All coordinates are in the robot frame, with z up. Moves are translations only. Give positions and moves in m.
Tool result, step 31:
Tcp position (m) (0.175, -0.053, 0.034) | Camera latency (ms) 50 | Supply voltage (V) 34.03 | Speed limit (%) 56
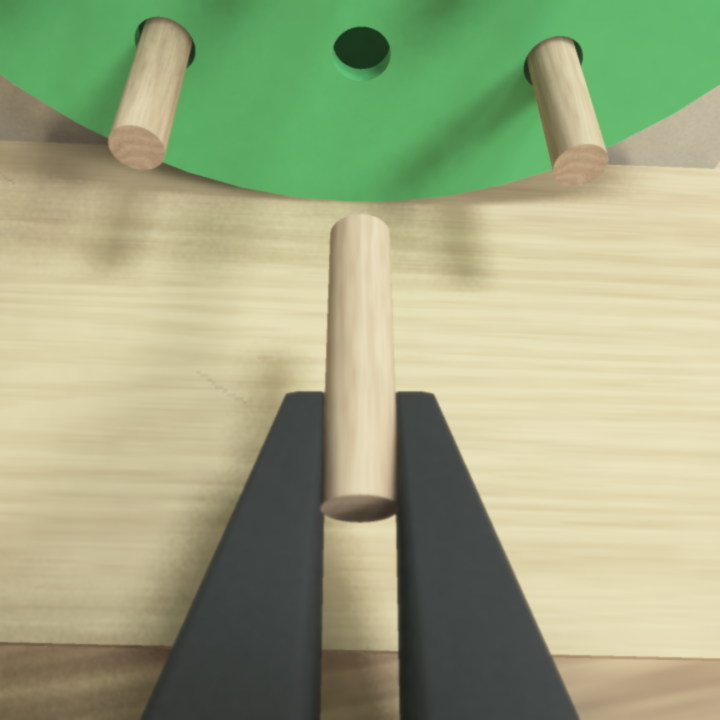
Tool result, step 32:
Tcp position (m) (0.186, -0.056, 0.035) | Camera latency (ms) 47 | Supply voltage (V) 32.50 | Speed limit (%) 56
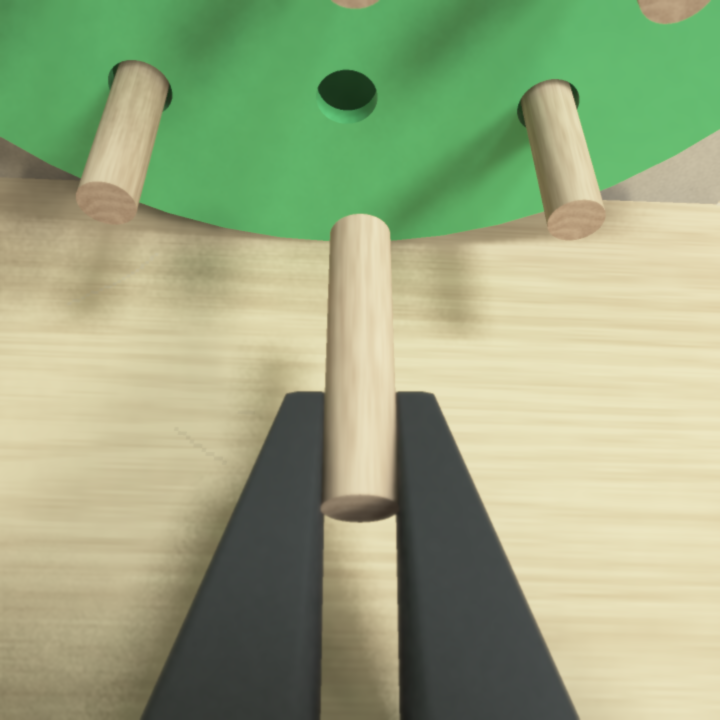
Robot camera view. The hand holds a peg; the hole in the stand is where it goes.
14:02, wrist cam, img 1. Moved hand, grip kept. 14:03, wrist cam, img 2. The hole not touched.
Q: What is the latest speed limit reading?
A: 56%
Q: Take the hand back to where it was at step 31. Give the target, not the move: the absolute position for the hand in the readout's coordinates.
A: (0.175, -0.053, 0.034)
